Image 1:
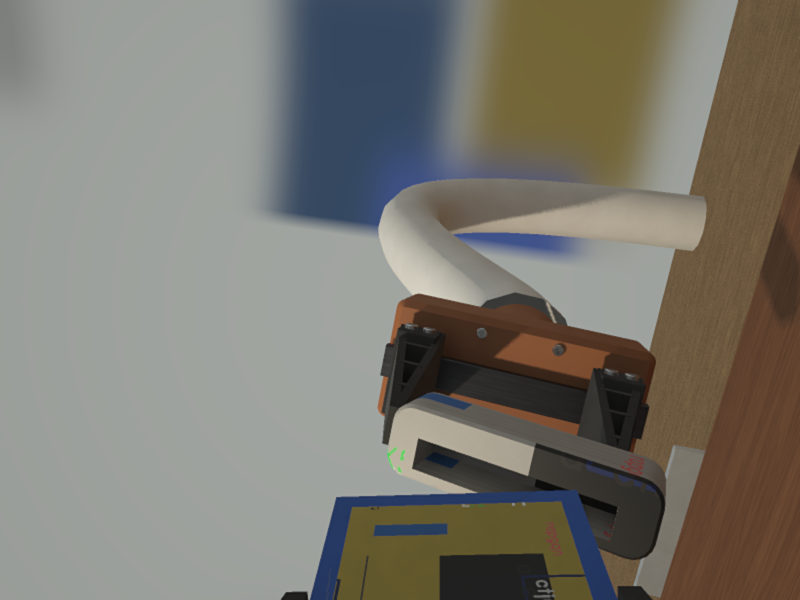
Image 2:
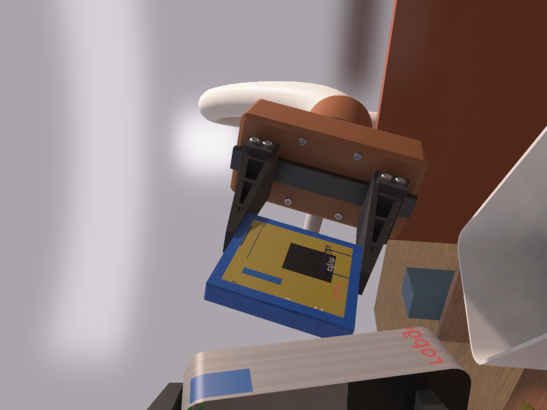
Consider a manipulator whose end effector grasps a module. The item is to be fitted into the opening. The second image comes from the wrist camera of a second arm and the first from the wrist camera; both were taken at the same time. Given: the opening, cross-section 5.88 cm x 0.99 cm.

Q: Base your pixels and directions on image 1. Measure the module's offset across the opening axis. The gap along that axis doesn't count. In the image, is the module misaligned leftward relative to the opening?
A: Yes
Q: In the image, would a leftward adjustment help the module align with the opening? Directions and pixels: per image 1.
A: No
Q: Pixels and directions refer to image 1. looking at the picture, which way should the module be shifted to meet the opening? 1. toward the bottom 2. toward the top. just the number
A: 1
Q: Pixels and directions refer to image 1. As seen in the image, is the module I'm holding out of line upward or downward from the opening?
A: upward
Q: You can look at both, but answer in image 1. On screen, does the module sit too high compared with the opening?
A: Yes
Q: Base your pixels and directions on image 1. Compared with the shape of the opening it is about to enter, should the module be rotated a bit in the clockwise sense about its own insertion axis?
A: Yes
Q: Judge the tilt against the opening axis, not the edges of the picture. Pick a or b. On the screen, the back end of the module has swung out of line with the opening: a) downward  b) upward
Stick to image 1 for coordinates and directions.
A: a
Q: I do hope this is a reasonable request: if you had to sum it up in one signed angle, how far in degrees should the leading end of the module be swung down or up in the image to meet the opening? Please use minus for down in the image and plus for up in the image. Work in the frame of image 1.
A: -14°
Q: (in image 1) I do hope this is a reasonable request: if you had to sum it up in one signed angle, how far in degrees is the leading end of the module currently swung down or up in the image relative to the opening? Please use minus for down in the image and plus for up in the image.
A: +14°
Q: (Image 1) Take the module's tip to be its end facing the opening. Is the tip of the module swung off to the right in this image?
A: No.
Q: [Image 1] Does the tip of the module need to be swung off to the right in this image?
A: Yes.
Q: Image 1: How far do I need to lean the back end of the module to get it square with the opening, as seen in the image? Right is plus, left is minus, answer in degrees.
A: -20°
